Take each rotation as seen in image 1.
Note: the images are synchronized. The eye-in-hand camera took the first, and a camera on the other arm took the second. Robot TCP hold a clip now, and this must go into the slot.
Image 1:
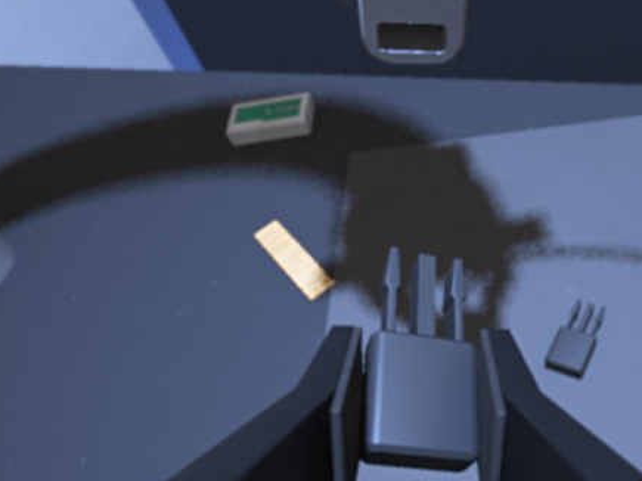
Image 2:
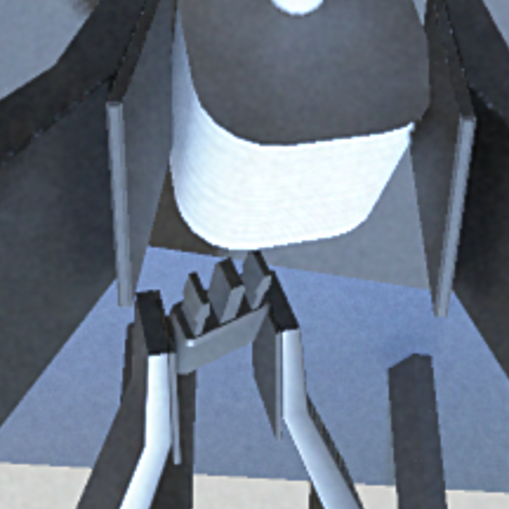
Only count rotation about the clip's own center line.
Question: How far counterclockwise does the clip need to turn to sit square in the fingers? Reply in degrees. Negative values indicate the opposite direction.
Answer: 15

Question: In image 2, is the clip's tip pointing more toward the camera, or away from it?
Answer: toward
